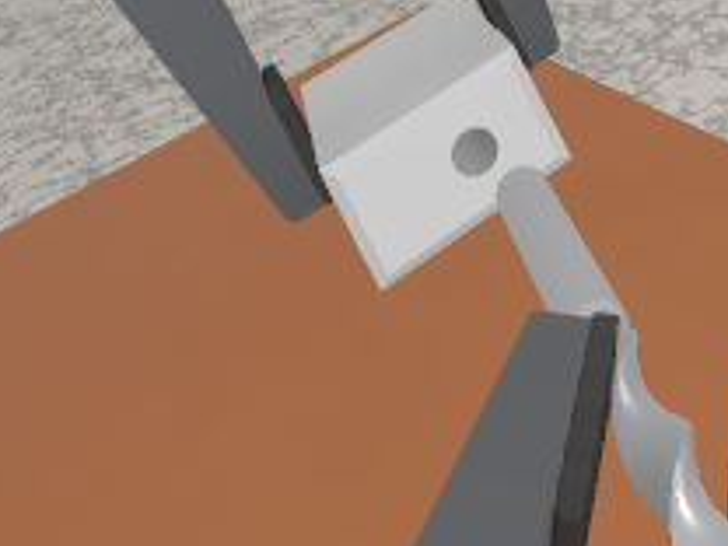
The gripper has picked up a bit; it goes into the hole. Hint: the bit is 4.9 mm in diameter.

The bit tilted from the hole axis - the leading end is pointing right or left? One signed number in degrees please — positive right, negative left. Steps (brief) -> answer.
Leading end at [520, 190]
50 mm back along its center line: [695, 513]
If it were straight, that would be at [686, 425]
The difference has a component of 9.9 px right
At about 16.05 px/mm, that's 9.9 / 16.05 = 0.6 mm
Its tail end leans asin(0.6 / 50) = 1° that way, so its leading end points left
=> -1
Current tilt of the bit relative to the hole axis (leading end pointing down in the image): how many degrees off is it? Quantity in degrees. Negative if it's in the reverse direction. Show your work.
Leading end at [520, 190]
50 mm back along its center line: [695, 513]
If it were straight, that would be at [686, 425]
The difference has a component of 92.2 px down in the image
At about 18.6 px/mm, that's 92.2 / 18.6 = 5.0 mm
Its tail end leans asin(5.0 / 50) = 6° that way, so its leading end points up in the image
=> -6
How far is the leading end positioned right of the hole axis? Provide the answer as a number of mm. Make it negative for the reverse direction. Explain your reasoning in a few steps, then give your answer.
Leading end at [520, 190], hole at [474, 152]
Gap along the axis ≈ 24.2 mm
Pushed straight in, it lands at [477, 129]
Its miss has a component of 2.0 px right
Scale that way ≈ 8.98 px/mm
Offset = 2.0 / 8.98 = 0.2 mm
=> 0.2
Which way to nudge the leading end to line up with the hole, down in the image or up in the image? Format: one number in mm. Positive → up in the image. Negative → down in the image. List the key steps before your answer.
Leading end at [520, 190], hole at [474, 152]
Gap along the axis ≈ 24.2 mm
Pushed straight in, it lands at [477, 129]
Its miss has a component of 22.2 px up in the image
Scale that way ≈ 9.57 px/mm
Offset = 22.2 / 9.57 = 2.3 mm
=> -2.3
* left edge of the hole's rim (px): [451, 154]
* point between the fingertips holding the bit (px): [676, 371]
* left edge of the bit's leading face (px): [500, 192]
